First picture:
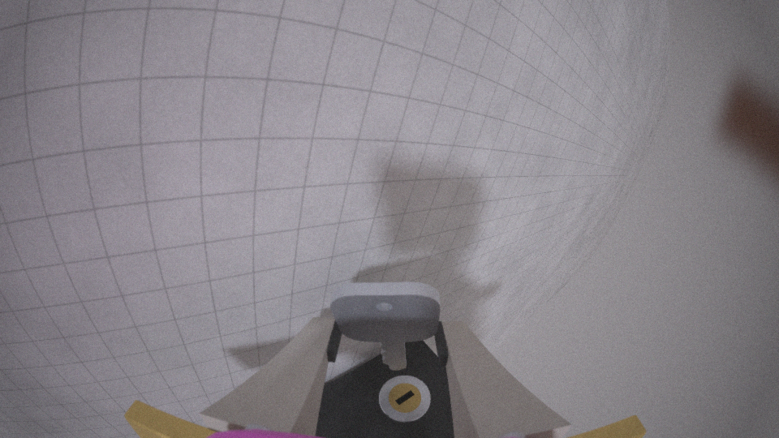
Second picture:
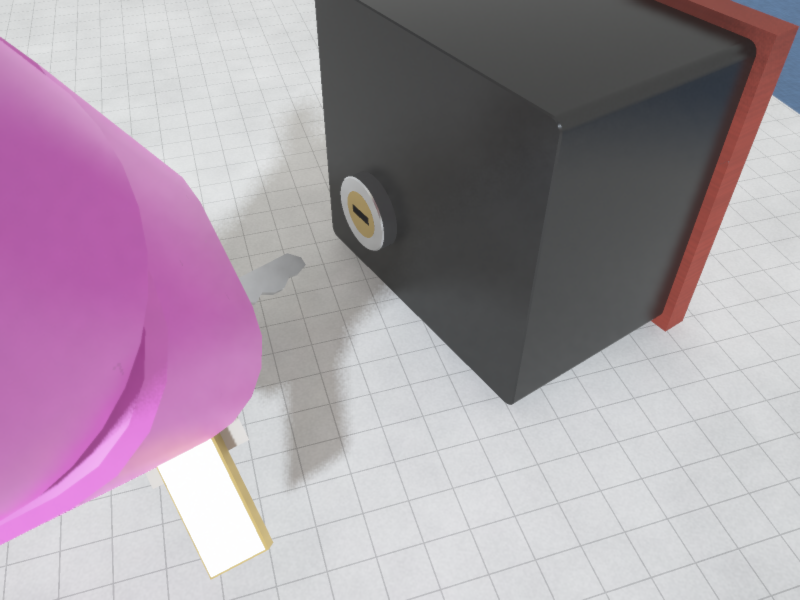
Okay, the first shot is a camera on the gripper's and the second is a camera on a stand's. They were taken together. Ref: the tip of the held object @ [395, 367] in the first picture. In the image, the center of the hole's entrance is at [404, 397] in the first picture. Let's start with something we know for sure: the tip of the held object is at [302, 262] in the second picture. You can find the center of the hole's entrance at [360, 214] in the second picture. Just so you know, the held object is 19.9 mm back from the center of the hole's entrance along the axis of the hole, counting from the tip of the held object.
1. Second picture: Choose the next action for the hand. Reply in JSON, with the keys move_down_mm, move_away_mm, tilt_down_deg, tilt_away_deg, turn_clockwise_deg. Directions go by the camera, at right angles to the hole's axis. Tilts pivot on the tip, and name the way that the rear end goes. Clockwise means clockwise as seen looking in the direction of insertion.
{"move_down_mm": -6.2, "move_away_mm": -6.2, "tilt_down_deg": -4, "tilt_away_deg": 4, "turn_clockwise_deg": -37}
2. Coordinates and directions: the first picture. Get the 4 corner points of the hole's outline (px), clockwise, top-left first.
[395, 400], [410, 390], [414, 394], [398, 405]
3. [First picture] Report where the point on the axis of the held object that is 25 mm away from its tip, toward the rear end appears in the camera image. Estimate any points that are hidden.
[391, 343]
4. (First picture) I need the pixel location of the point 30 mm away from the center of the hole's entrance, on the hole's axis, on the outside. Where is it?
[410, 375]
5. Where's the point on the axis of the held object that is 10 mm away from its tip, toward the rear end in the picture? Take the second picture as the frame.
[273, 277]
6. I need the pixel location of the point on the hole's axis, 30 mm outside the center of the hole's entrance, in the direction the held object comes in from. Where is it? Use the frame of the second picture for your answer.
[267, 252]
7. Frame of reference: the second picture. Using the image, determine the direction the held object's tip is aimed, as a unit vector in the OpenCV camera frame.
[0.76, -0.46, 0.47]
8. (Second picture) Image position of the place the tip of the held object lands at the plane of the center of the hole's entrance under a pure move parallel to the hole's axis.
[360, 237]
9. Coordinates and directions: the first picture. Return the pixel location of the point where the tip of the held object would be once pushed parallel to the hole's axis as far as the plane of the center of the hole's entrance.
[394, 382]
